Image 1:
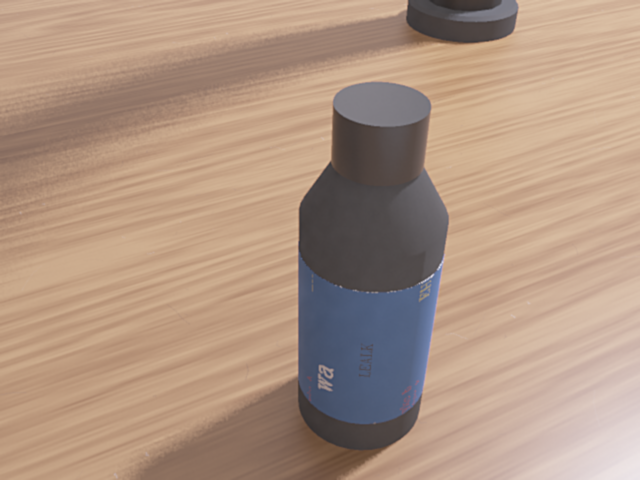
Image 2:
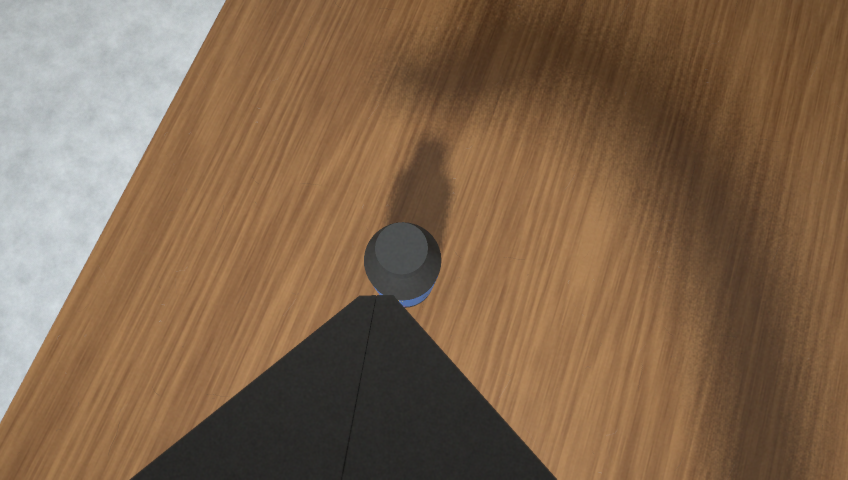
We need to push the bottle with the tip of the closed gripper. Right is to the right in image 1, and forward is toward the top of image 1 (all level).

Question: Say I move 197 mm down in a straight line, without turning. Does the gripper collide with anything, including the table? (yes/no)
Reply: no
